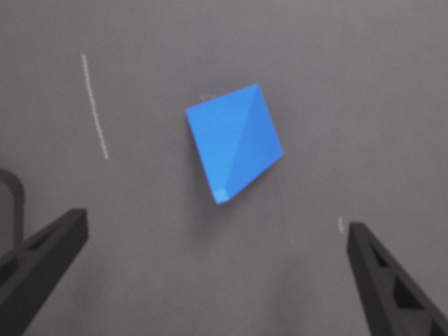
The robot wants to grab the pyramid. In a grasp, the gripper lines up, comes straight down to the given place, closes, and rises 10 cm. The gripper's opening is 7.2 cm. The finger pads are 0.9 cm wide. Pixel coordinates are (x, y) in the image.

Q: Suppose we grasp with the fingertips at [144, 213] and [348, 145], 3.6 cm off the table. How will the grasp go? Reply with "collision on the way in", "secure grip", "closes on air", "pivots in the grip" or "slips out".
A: secure grip
